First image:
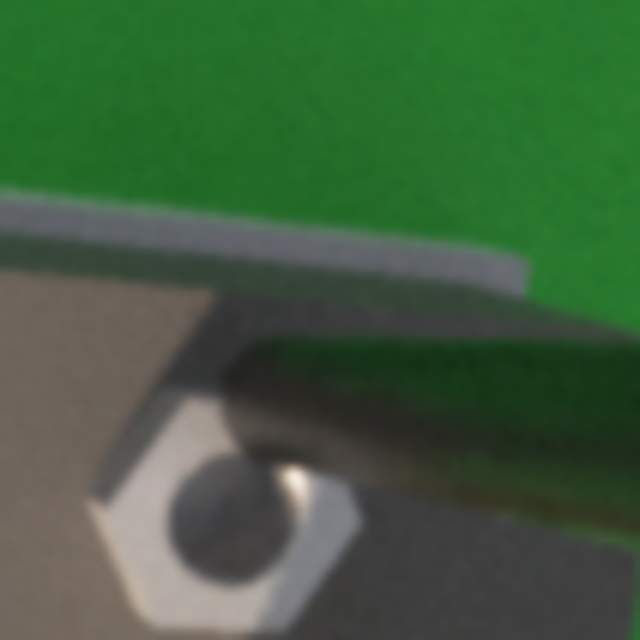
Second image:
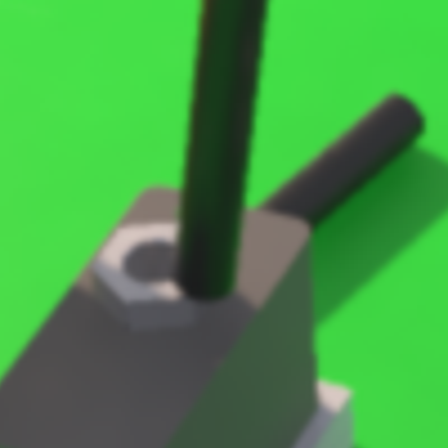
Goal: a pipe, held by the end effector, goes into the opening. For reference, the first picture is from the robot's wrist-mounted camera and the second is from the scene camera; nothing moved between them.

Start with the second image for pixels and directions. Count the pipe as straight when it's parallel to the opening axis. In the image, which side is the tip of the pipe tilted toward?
Left
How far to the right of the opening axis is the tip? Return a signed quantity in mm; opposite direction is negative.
8
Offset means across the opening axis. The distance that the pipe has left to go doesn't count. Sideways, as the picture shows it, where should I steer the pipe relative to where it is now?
Further left
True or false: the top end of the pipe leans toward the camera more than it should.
True
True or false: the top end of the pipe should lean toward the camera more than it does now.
False
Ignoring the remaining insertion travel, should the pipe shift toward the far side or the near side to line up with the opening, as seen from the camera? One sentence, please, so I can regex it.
It should shift toward the far side.
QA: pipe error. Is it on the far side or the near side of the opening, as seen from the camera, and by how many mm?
Near side, 7 mm
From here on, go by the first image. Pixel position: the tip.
[284, 400]
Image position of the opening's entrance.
[237, 517]
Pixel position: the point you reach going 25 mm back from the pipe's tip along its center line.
[392, 413]
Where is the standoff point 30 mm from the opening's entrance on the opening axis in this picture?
[372, 615]
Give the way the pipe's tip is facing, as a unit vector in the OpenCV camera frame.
[-0.45, 0.00, 0.89]
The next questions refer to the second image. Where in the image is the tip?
[203, 280]
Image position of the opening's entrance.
[156, 261]
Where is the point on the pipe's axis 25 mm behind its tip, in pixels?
[216, 166]
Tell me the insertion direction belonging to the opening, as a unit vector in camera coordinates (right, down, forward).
[0.07, 0.82, 0.56]
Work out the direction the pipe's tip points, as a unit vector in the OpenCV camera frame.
[-0.07, 0.81, 0.58]
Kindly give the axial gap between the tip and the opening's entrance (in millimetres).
1
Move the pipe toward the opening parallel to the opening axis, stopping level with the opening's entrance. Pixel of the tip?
[204, 284]
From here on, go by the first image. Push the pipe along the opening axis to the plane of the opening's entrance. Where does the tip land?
[281, 398]
